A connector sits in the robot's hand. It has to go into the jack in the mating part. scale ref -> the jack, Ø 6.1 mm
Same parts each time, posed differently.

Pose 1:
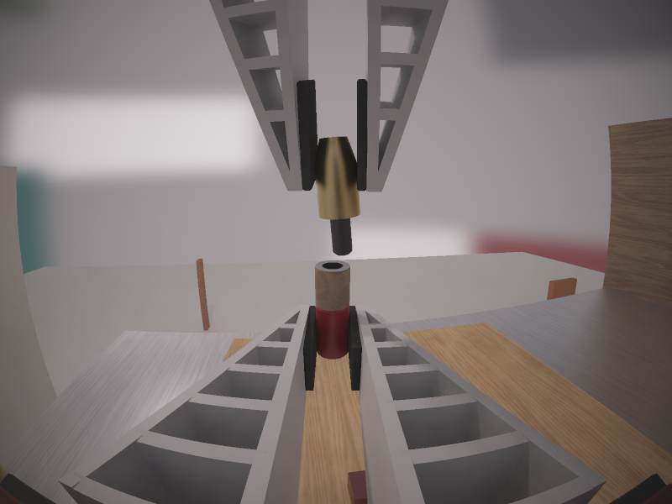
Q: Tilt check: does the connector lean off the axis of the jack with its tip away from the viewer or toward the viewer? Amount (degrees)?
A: away, 2°
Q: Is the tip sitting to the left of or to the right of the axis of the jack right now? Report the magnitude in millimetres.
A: right, 3 mm
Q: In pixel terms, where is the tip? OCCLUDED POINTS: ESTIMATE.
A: (342, 253)
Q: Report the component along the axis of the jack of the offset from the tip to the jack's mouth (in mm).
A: 4 mm

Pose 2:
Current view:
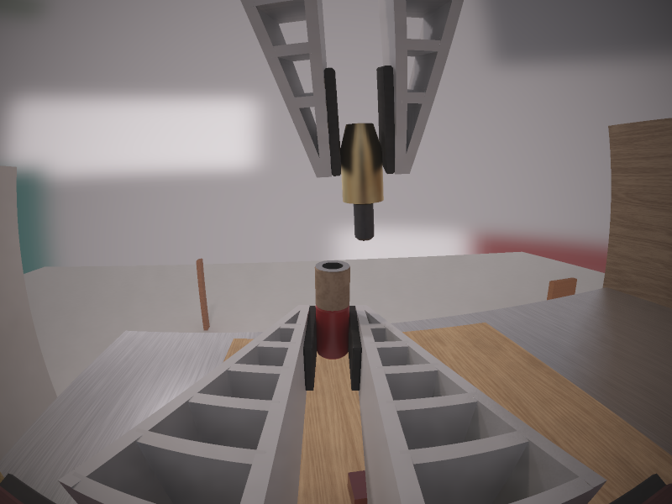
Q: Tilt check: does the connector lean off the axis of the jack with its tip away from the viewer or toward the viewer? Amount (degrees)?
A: away, 2°
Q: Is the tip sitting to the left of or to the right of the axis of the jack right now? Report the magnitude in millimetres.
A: right, 9 mm
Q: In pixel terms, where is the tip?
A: (364, 238)
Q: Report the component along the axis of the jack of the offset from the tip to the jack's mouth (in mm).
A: 8 mm

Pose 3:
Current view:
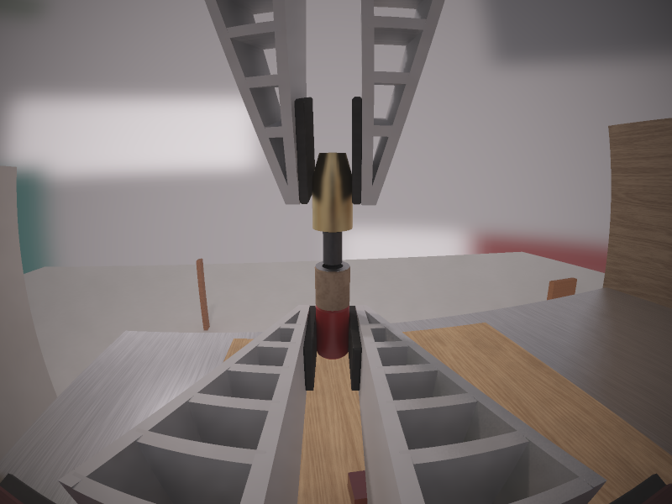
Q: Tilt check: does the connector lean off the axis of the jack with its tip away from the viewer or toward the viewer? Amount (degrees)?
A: 0°
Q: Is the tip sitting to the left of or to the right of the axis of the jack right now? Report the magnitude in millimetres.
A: 0 mm
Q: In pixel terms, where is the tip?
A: (332, 264)
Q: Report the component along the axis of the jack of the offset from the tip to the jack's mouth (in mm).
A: 0 mm

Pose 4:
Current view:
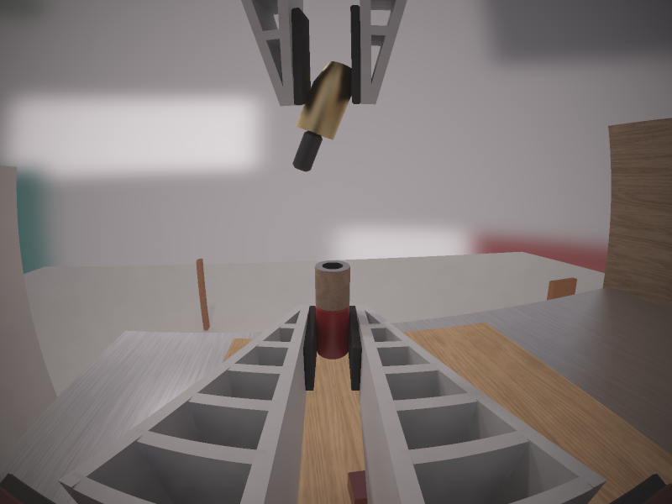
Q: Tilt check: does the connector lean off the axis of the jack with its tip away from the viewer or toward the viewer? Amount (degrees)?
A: away, 4°
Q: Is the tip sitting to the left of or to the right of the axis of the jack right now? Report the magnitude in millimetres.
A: left, 9 mm
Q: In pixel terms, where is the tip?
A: (300, 169)
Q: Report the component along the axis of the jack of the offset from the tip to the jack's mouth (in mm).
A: 27 mm

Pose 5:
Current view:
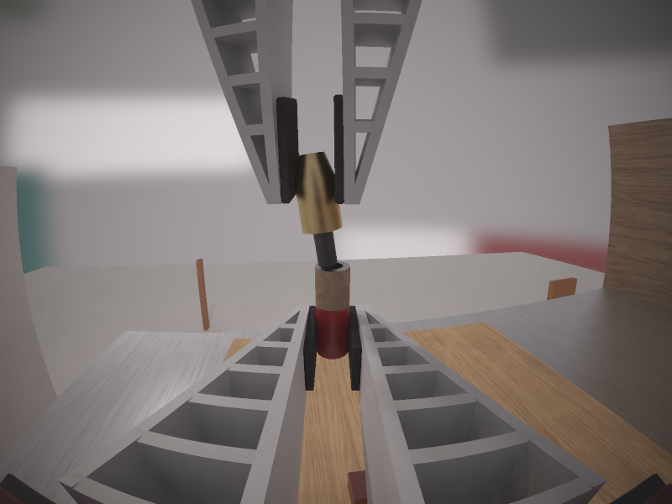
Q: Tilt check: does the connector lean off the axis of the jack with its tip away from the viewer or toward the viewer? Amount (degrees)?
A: 0°
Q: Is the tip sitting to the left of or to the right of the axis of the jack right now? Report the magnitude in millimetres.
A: left, 1 mm
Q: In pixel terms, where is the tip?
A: (328, 266)
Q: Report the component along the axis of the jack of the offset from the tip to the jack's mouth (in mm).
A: 0 mm

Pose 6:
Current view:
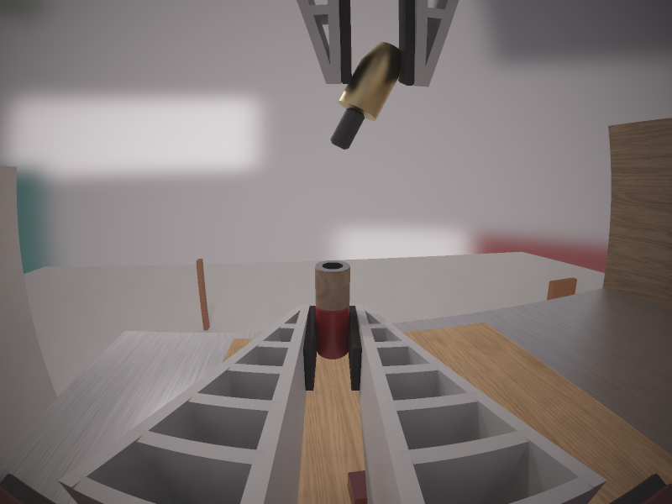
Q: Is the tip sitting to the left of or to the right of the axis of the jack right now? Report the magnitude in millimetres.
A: right, 2 mm
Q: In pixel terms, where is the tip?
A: (338, 146)
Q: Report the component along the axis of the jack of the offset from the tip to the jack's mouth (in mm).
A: 34 mm

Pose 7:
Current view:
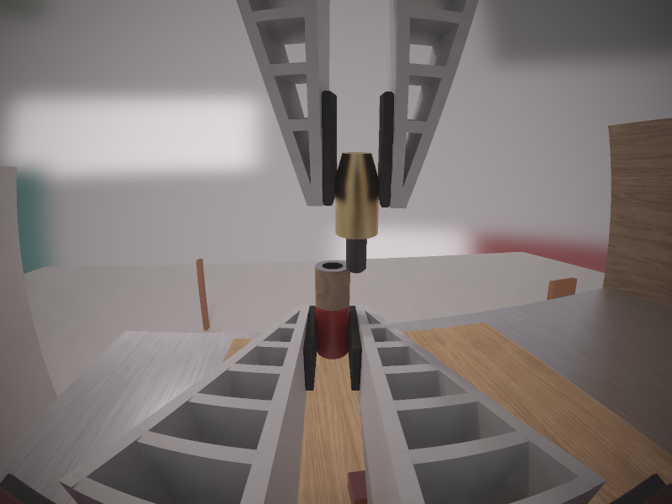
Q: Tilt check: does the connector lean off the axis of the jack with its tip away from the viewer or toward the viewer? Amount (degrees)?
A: away, 5°
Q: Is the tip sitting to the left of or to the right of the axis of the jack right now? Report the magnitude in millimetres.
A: right, 7 mm
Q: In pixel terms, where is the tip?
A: (356, 270)
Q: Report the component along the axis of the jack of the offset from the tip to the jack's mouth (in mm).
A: 0 mm

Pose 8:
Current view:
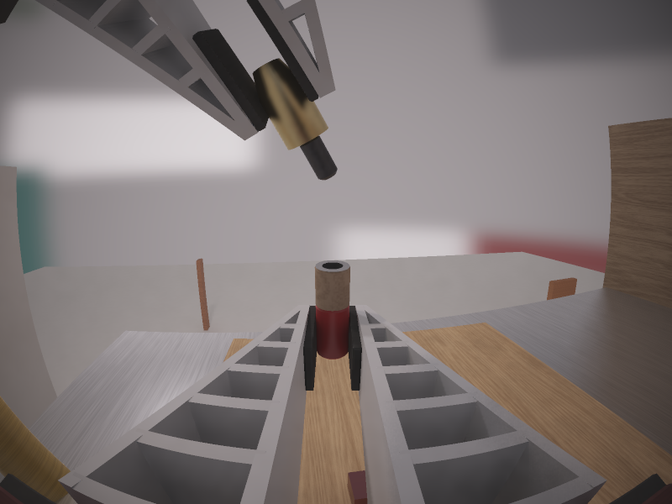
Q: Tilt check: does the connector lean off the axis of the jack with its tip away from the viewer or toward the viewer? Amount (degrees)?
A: away, 14°
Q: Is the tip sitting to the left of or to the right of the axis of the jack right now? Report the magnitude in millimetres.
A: left, 1 mm
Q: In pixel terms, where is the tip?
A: (329, 176)
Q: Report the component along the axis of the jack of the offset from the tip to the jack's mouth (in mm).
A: 26 mm
